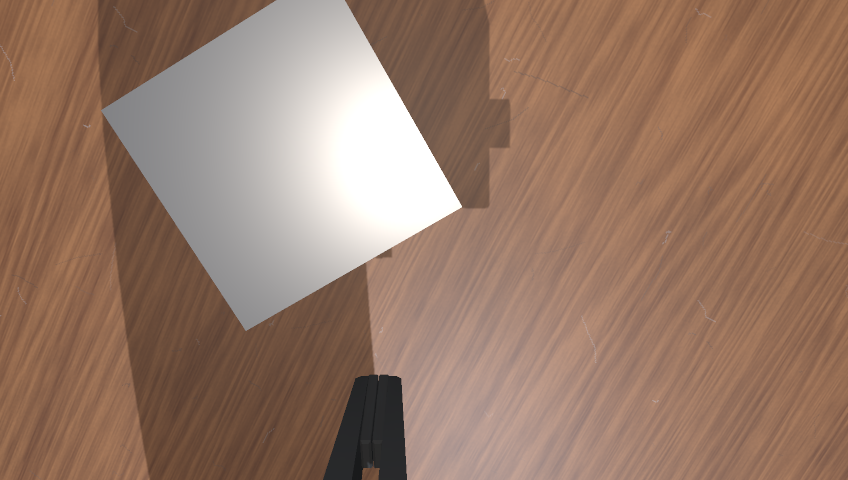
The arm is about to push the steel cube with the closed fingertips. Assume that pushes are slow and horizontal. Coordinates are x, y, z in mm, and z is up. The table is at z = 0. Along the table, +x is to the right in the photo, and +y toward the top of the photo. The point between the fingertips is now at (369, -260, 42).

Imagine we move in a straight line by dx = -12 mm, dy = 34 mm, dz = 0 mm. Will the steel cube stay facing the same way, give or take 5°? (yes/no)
yes

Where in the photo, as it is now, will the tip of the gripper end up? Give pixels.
(324, 240)

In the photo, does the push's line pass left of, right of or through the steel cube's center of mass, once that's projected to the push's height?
Through it
